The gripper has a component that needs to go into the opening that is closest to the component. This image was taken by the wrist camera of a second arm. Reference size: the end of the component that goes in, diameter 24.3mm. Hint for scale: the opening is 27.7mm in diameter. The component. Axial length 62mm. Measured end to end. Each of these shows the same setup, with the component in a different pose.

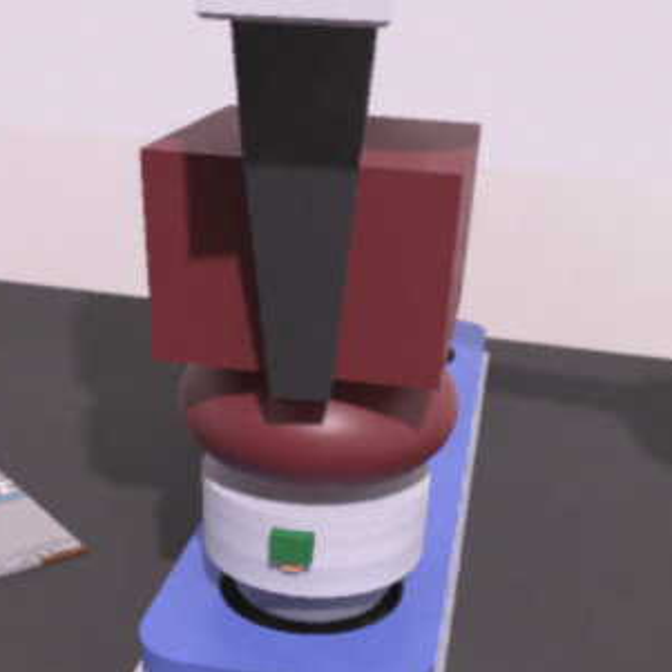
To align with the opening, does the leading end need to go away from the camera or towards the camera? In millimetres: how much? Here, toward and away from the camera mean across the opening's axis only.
towards, 0.5 mm
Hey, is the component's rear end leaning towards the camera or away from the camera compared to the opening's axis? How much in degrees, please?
towards, 0.2°
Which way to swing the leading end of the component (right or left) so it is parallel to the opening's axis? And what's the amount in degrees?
right, 0.3°
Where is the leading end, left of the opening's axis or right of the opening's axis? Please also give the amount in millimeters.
right, 0.1 mm
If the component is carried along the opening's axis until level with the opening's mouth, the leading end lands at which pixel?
[312, 581]

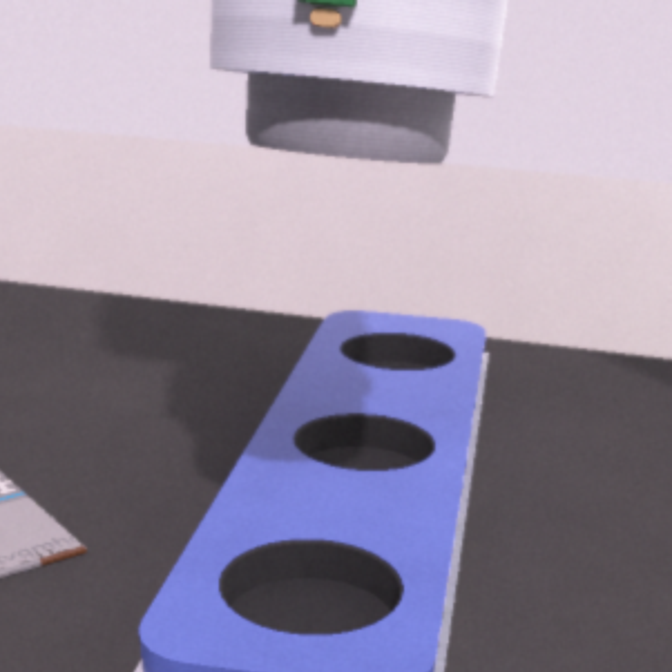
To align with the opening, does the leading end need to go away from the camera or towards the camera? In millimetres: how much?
away, 0.1 mm
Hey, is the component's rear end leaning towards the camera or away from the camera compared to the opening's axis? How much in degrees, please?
away, 6.4°
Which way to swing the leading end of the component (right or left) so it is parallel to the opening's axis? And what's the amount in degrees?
right, 2.7°
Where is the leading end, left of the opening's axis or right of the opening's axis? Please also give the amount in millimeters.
right, 2.5 mm
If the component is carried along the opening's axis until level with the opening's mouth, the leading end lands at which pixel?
[327, 584]

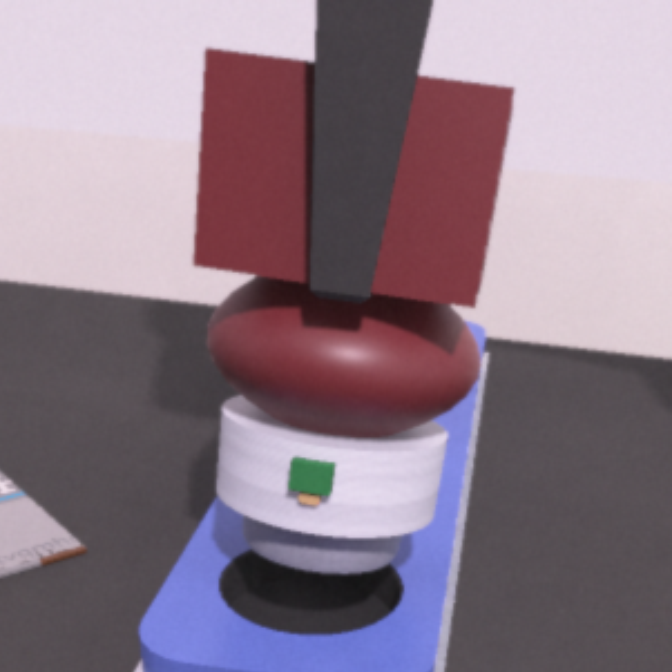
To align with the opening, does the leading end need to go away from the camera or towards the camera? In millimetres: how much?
towards, 2.4 mm
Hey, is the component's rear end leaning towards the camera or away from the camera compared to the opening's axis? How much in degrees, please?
away, 8.8°
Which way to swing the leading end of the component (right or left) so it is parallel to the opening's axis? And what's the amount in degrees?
right, 4.7°
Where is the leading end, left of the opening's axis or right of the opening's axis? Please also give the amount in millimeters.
right, 1.1 mm
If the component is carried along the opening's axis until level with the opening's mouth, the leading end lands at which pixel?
[318, 575]

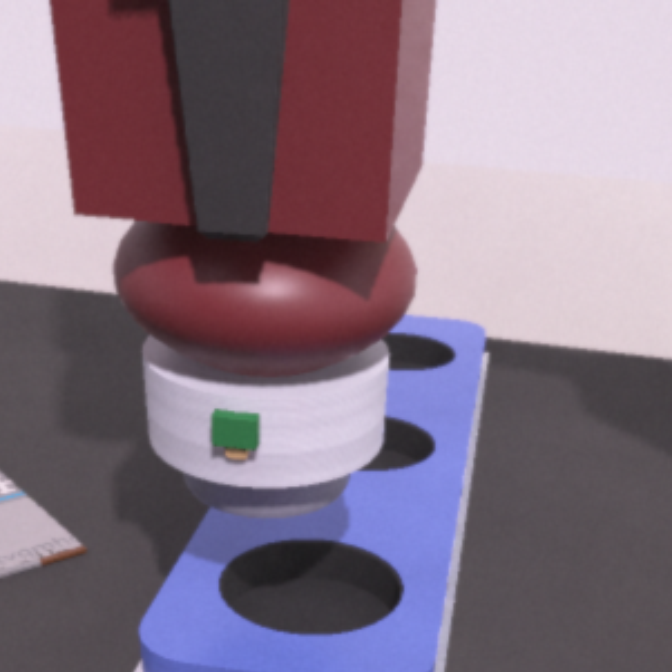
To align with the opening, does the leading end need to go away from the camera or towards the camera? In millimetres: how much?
towards, 1.2 mm
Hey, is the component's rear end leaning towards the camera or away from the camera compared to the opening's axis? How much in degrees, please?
towards, 2.3°
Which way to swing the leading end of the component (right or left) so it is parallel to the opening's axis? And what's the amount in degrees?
left, 0.2°
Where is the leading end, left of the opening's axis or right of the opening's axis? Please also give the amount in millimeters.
left, 6.9 mm
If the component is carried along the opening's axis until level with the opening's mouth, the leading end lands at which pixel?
[267, 578]

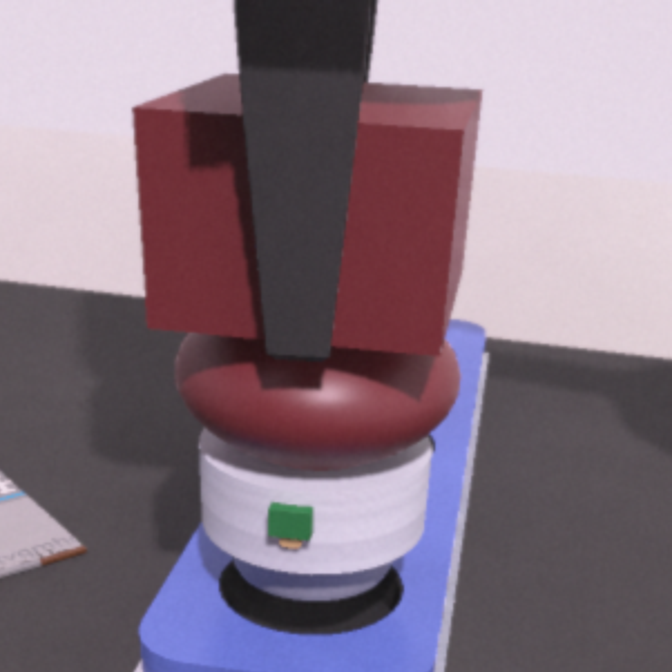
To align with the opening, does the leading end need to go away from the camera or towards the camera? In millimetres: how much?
0.0 mm
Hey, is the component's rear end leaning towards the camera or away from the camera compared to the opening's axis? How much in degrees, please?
0.0°
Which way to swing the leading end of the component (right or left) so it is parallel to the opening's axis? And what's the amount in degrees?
0.0°
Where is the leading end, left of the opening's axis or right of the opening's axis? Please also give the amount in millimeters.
0.0 mm
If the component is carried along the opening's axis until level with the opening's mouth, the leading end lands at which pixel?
[311, 583]

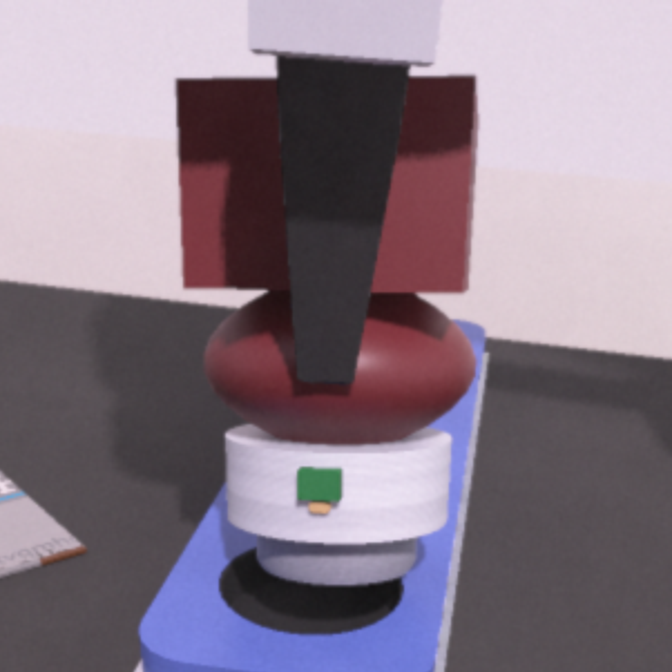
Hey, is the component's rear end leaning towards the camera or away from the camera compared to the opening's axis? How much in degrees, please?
away, 14.3°
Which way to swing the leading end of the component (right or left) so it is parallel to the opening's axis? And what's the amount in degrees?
left, 1.5°
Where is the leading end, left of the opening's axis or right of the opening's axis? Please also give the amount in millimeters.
right, 3.7 mm
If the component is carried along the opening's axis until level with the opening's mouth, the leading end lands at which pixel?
[335, 584]

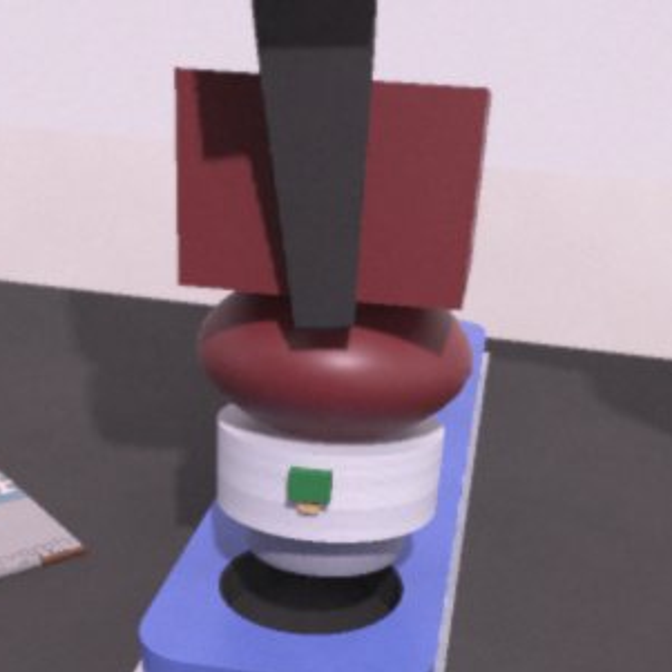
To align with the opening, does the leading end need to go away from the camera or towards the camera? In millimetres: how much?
towards, 3.0 mm
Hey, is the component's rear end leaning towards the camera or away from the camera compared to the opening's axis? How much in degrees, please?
away, 6.5°
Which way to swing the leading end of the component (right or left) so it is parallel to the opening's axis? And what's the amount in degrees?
right, 1.1°
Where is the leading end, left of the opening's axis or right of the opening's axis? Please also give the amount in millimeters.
right, 1.7 mm
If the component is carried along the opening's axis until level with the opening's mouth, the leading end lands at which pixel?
[322, 574]

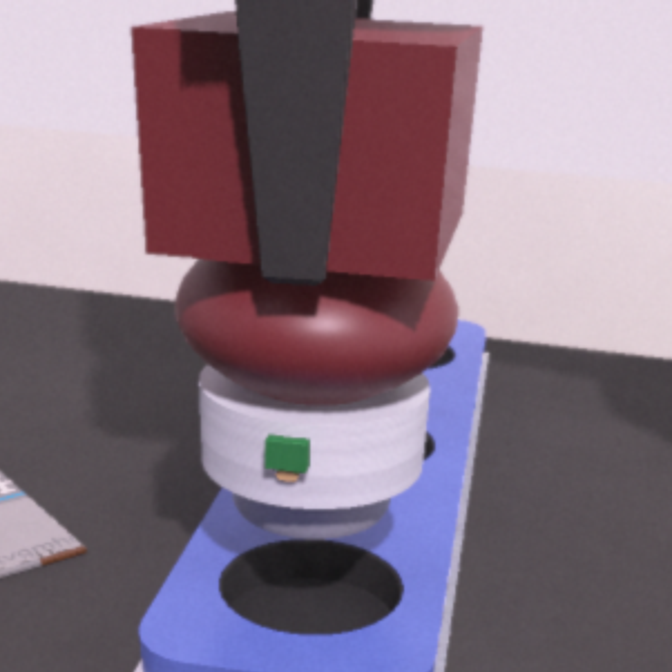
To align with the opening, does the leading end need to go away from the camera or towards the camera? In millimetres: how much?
towards, 6.2 mm
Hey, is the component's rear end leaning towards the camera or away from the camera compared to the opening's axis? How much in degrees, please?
0.0°
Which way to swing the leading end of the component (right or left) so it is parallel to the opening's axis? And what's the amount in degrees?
0.0°
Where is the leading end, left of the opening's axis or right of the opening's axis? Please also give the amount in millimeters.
left, 0.4 mm
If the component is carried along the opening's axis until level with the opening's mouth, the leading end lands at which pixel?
[309, 563]
